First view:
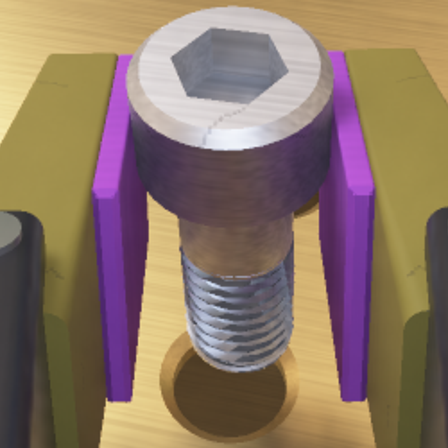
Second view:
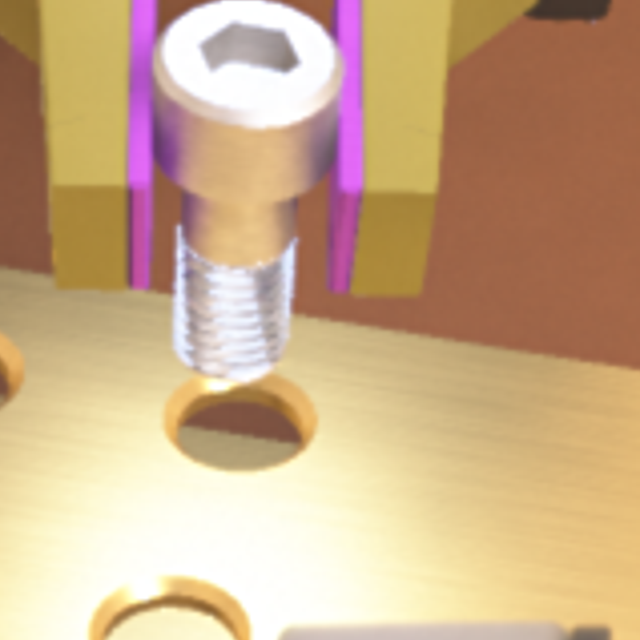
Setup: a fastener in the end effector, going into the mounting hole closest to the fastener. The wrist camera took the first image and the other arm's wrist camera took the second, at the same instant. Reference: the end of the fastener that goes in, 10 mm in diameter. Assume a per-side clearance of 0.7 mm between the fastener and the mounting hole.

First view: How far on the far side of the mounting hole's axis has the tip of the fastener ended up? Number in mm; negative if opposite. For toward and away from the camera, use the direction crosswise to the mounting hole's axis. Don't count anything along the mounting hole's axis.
0.0

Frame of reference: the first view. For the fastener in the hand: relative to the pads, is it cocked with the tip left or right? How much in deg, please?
right, 1°

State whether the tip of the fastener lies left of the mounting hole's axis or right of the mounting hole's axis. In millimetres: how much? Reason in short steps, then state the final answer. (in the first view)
Tip at (240, 330), mounting hole at (229, 377)
Gap along the axis ≈ 8.8 mm
Pushed straight in, it lands at (240, 377)
Its miss has a component of 11.4 px right
Scale that way ≈ 10.11 px/mm
Offset = 11.4 / 10.11 = 1.1 mm
Final answer: right, 1.1 mm

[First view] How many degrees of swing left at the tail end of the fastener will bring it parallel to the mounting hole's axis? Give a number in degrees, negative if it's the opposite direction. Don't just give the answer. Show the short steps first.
Tip at (240, 330)
30 mm back along its center line: (230, 100)
If it were straight, that would be at (238, 116)
The difference has a component of 7.5 px left
At about 13.23 px/mm, that's 7.5 / 13.23 = 0.6 mm
Its tail end leans asin(0.6 / 30) = 1° that way, so its tip points right
Final answer: -1
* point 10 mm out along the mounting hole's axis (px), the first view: (228, 323)
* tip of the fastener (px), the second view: (230, 346)
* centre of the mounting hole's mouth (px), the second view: (240, 419)
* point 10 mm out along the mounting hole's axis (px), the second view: (243, 336)
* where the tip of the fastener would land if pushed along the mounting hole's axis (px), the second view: (227, 419)

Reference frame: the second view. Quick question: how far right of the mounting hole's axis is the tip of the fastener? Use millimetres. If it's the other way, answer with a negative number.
-1.1
